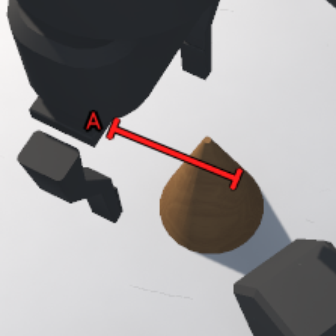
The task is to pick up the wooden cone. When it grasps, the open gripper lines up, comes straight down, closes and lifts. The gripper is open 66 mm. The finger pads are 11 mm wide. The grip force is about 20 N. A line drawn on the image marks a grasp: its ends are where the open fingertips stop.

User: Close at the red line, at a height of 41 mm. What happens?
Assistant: It's held firmly, and lifts cleanly.
